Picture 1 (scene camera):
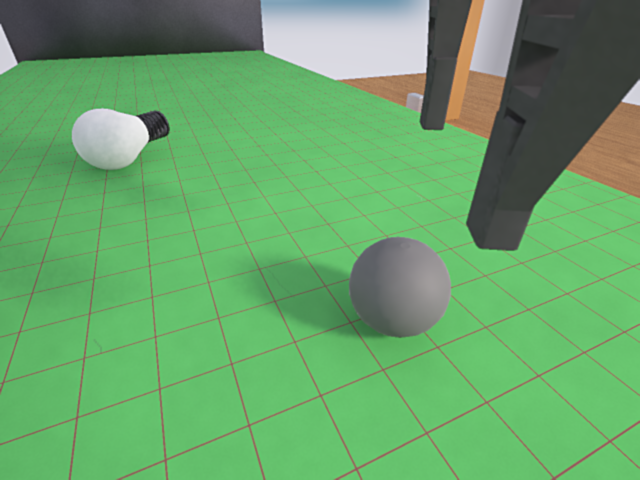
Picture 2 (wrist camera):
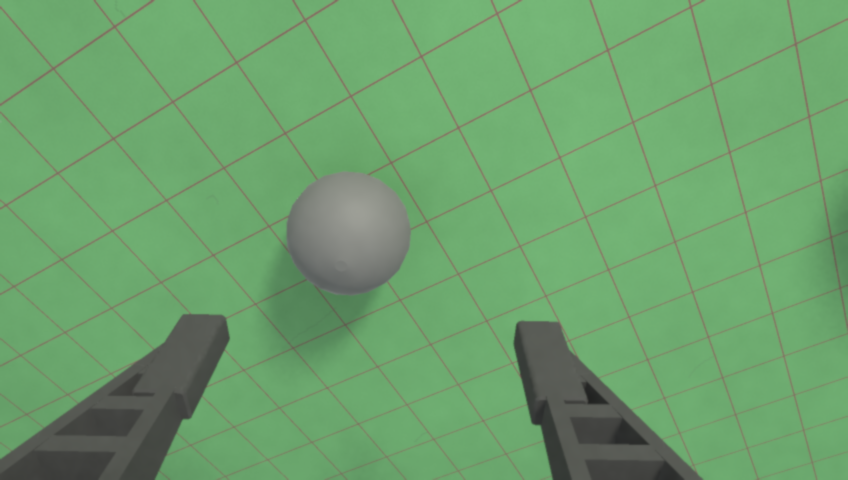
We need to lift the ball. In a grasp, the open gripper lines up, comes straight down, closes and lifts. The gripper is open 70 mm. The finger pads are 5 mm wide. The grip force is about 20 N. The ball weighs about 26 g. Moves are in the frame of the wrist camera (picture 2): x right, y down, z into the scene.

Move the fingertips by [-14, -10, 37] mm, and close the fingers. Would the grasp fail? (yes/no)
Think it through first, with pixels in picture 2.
Open fingertips: [229, 276] and [451, 281]
Their height above the table: 47 mm
Way in: clear.
Between the pads: nothing. They close 3 mm short of it.
Answer: yes
